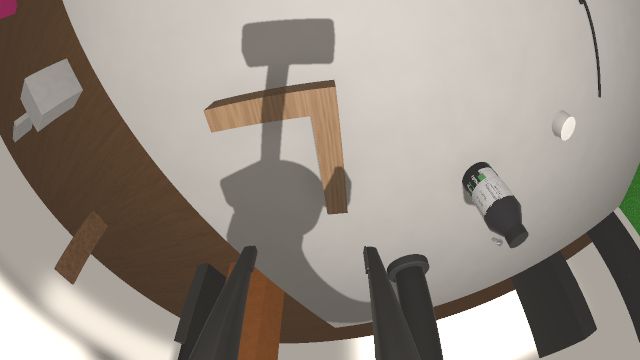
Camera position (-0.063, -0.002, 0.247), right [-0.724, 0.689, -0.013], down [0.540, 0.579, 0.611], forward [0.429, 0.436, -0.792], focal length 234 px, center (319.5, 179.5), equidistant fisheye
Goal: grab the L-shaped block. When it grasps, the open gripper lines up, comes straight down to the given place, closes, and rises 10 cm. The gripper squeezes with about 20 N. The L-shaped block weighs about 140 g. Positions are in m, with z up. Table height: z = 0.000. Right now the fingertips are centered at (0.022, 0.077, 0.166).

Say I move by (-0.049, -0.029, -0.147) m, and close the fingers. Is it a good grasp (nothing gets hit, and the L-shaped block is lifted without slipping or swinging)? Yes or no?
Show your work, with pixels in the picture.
Open fingertips: (298, 87) and (363, 87)
Their height above the table: 0.019 m
Way in: a finger hits the L-shaped block at (296, 91).
Answer: No
